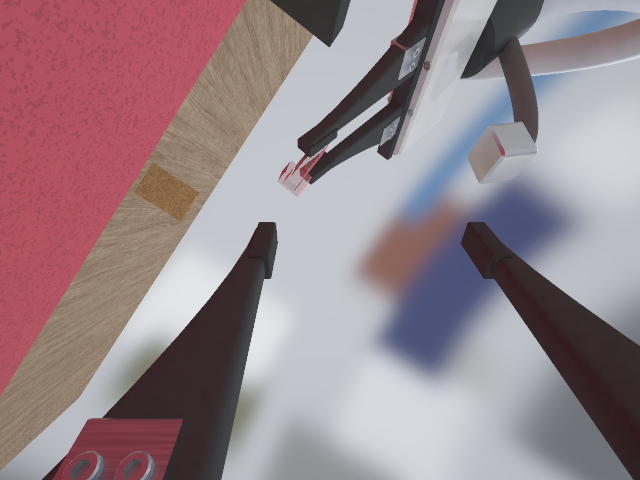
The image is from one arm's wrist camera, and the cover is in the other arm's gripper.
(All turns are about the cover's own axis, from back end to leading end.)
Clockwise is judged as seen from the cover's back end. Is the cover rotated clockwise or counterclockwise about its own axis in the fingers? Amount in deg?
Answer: 20° counterclockwise
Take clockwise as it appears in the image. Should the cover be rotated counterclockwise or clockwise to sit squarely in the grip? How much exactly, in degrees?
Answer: 20° counterclockwise
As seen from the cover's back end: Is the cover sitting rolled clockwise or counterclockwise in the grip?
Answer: counterclockwise
